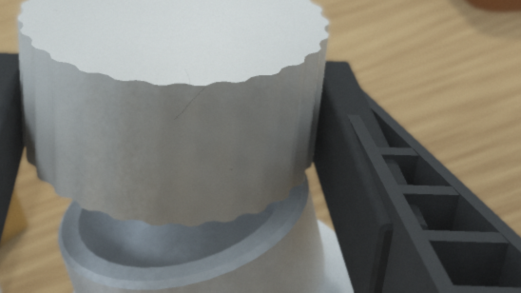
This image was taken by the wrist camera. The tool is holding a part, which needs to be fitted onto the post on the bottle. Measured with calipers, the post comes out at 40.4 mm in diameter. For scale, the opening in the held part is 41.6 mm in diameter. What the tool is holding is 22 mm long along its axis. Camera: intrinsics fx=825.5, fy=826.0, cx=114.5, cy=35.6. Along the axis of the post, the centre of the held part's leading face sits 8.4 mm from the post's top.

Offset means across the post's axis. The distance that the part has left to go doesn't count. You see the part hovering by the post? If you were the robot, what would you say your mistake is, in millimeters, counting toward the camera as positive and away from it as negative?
-5 mm

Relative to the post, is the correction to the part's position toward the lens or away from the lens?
Toward the lens

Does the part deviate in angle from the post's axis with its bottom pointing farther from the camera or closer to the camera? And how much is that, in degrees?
Farther, 6°

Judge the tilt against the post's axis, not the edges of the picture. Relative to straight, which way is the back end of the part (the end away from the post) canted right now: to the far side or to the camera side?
Camera side

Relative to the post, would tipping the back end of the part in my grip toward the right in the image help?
No

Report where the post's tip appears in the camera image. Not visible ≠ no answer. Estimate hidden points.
(178, 198)

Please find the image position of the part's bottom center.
(167, 136)

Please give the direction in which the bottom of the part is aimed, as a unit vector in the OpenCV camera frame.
[-0.01, 0.91, 0.42]

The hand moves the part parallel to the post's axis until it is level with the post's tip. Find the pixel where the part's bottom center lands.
(179, 180)

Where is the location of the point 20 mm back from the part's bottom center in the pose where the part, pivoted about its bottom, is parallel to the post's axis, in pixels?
(134, 23)
